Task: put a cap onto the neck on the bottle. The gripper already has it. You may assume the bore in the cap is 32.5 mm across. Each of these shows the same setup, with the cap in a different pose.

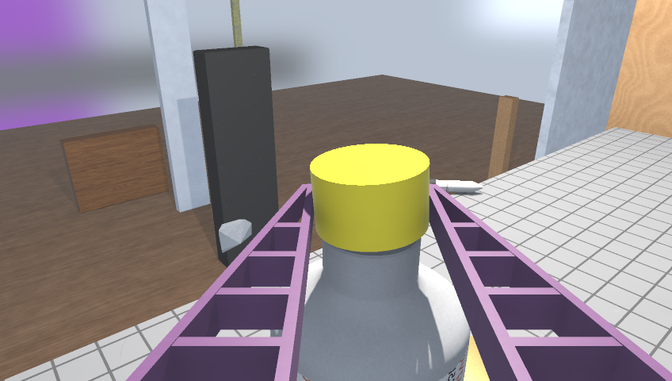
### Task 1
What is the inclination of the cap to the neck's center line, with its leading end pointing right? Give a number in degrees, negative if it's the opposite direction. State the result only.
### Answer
4
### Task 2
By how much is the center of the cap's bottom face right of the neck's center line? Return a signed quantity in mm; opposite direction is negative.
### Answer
0
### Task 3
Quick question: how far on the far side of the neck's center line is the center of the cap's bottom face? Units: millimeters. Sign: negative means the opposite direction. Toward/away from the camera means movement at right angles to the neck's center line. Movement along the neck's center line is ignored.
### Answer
0
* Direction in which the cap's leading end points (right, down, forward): [0.07, 0.92, 0.39]

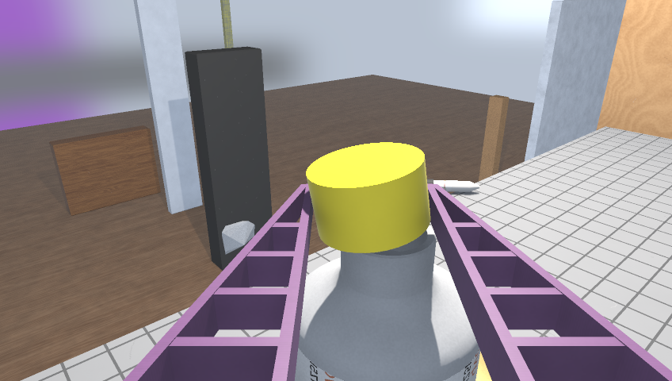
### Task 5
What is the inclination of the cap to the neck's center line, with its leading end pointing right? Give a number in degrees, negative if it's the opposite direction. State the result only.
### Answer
10
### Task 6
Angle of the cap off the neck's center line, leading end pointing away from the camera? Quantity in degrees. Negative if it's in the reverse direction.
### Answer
1
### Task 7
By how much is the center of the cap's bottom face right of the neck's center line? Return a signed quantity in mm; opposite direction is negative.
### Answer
-5
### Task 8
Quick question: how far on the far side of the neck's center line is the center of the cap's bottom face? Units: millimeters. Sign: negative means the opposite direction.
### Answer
-5
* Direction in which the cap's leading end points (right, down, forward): [0.17, 0.90, 0.40]

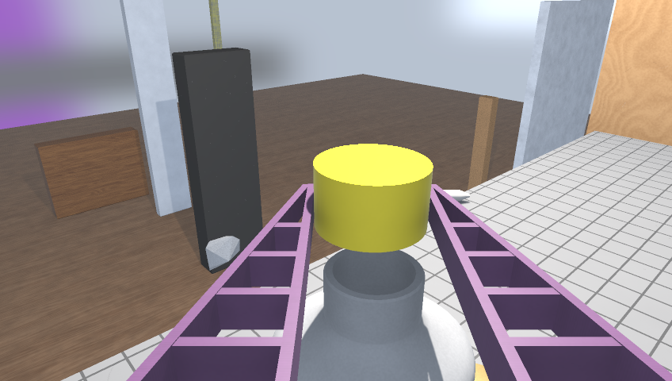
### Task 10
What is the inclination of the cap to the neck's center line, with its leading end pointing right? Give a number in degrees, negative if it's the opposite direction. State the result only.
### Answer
0
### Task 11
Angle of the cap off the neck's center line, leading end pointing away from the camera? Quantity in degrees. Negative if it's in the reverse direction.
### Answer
0
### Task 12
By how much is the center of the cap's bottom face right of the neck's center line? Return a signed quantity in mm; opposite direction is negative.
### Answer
-2
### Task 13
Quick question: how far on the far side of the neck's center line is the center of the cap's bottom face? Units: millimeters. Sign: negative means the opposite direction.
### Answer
8
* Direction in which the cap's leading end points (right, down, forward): [-0.01, 0.91, 0.41]

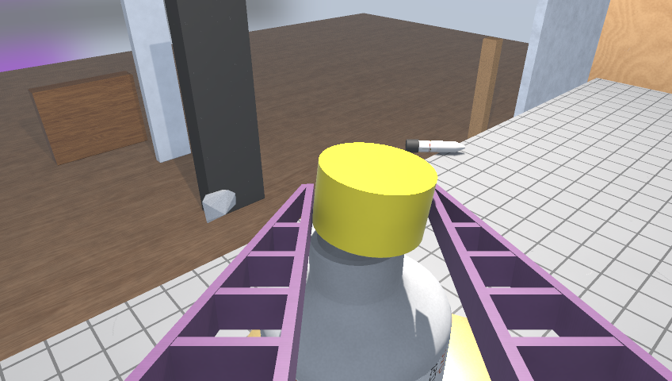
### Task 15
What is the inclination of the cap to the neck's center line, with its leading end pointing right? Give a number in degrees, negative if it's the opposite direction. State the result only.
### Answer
-7
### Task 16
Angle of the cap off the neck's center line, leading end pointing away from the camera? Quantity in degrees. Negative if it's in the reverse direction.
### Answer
-3
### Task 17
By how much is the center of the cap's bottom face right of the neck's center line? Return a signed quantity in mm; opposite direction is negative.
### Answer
3
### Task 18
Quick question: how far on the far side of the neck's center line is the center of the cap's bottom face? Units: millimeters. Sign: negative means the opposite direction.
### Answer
0
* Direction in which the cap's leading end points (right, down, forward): [-0.12, 0.88, 0.47]

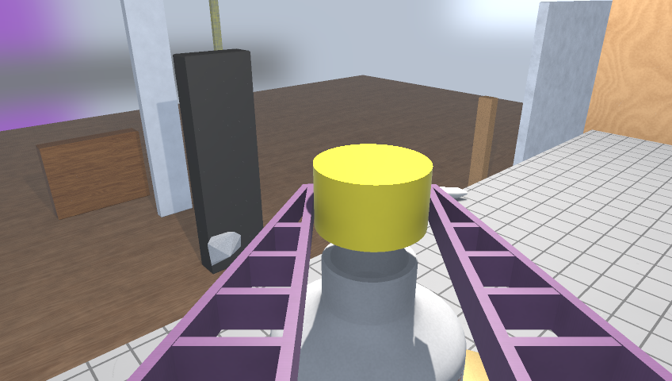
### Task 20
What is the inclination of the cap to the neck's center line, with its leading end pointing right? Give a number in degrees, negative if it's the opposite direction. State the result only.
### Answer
0
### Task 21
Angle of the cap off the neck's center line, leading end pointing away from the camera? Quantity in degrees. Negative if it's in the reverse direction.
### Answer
0
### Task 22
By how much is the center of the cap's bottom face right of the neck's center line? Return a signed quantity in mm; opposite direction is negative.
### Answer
0
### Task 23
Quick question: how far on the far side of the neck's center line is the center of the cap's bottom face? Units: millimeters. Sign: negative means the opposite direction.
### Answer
0
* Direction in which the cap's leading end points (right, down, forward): [0.00, 0.92, 0.40]
